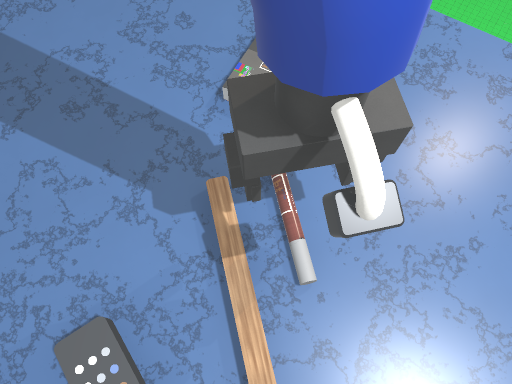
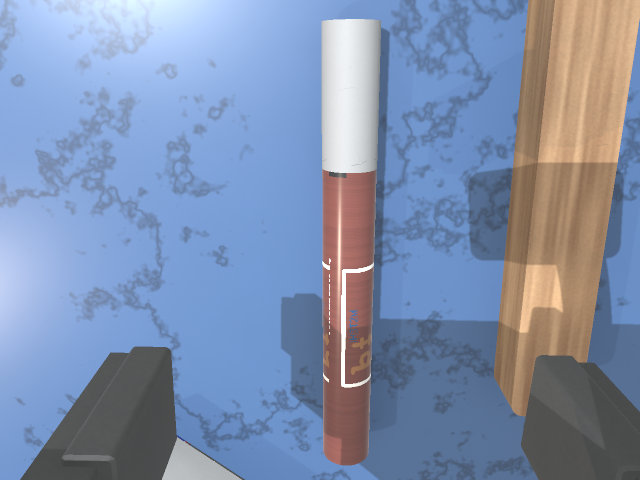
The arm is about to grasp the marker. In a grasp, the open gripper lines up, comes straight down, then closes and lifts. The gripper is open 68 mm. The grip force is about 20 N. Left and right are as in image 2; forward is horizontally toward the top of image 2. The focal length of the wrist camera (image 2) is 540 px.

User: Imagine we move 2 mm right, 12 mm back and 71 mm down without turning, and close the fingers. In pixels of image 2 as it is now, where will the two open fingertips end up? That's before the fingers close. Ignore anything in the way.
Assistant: (238, 298) and (447, 303)

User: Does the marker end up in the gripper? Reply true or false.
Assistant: true

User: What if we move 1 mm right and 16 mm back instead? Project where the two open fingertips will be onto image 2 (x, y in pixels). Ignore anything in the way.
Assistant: (187, 463) and (523, 470)

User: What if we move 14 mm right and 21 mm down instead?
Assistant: (258, 342) and (554, 348)
